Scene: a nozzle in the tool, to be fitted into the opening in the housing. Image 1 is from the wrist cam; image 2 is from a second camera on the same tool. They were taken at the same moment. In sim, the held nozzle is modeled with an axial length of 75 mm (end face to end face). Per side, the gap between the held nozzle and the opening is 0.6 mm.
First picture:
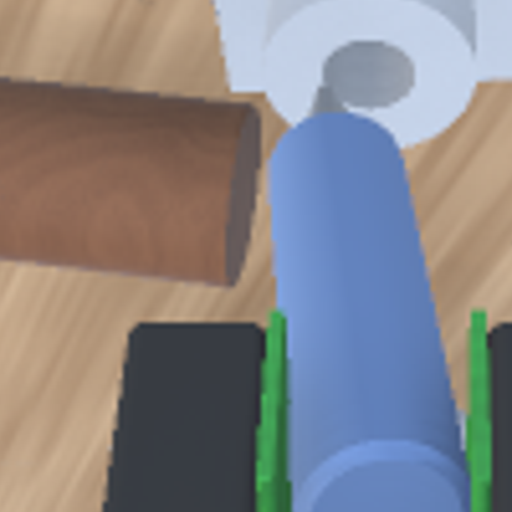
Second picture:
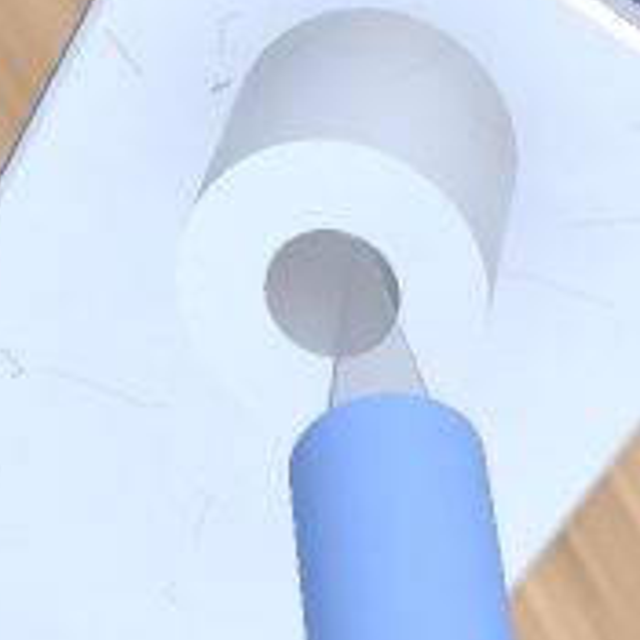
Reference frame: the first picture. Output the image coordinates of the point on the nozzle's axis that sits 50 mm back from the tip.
(360, 340)
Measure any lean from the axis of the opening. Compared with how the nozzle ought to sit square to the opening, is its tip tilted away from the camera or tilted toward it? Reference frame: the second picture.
Toward it
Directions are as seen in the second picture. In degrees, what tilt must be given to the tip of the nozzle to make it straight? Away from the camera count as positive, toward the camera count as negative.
+12°
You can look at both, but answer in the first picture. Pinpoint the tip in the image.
(324, 91)
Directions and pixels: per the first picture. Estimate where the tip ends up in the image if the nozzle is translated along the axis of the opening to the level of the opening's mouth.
(325, 77)
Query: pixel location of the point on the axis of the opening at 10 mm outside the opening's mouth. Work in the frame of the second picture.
(311, 363)
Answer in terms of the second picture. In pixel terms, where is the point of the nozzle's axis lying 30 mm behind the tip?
(403, 591)
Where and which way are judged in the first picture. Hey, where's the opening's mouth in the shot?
(369, 74)
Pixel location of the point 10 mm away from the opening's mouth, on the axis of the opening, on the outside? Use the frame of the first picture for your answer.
(367, 142)
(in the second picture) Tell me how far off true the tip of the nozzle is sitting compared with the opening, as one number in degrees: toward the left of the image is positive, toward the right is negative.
16°
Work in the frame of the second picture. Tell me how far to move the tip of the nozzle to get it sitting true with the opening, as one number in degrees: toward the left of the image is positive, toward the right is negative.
-16°
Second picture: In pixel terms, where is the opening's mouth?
(332, 294)
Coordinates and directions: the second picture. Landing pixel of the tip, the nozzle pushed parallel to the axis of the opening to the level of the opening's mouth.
(364, 244)
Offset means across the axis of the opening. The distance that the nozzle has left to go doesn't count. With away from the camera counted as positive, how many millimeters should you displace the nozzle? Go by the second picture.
4.3 mm
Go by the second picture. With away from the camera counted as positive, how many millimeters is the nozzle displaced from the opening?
-4.3 mm
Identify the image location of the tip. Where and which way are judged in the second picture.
(360, 260)
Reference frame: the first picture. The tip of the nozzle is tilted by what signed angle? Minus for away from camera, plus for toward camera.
-19°
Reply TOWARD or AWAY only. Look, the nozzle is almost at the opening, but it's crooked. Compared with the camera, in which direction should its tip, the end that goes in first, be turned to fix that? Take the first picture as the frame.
TOWARD
